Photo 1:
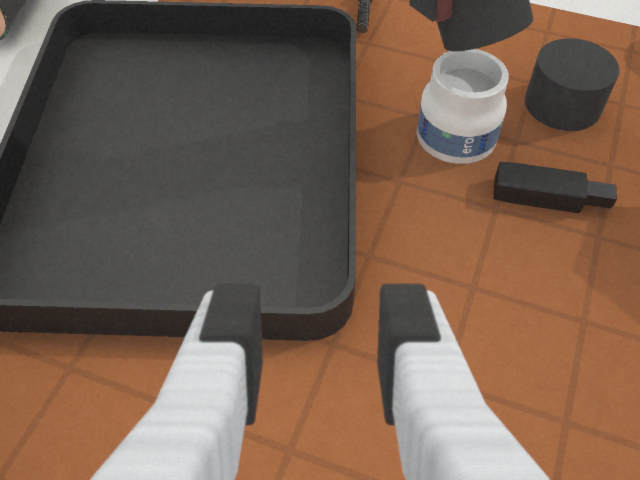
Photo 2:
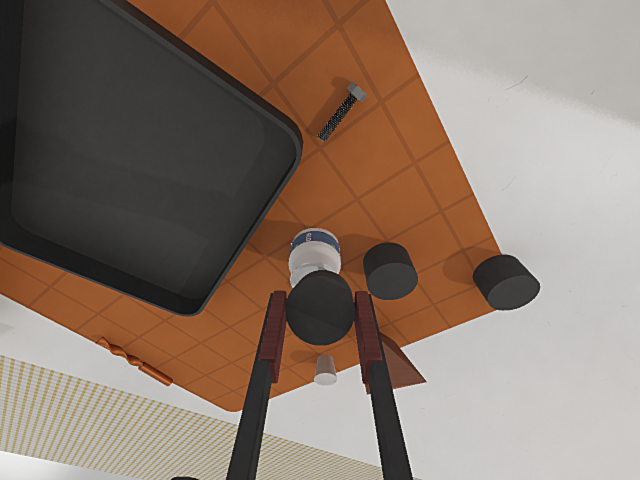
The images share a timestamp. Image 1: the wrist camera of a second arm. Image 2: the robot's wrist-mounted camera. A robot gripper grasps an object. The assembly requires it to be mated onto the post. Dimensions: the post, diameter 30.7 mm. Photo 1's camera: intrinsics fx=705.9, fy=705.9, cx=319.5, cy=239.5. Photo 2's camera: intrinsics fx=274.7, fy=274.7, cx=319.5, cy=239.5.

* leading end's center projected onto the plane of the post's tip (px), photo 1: (480, 66)
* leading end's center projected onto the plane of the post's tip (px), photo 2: (322, 280)
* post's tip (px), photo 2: (314, 281)

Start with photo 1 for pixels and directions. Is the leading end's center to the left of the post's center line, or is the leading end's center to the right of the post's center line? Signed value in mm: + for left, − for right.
-3.3

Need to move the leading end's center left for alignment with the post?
yes
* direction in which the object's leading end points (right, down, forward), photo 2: [0.08, -0.02, 1.00]

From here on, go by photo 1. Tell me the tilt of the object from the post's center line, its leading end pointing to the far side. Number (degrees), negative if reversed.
-20
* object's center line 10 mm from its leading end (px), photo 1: (481, 8)
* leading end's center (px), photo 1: (488, 33)
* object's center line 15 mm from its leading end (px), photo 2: (321, 306)
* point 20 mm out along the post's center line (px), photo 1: (480, 30)
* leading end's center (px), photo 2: (322, 299)
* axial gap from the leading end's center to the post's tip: 16.1 mm
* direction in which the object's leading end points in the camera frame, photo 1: [0.35, 0.84, 0.42]
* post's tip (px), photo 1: (470, 71)

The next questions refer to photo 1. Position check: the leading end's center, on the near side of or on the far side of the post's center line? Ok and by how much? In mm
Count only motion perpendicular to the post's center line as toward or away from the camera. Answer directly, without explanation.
far side, 4.4 mm

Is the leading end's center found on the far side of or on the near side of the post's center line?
far side

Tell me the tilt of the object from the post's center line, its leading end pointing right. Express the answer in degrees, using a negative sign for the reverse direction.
27

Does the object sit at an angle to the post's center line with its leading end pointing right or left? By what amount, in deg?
right, 27°
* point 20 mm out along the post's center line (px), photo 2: (313, 305)
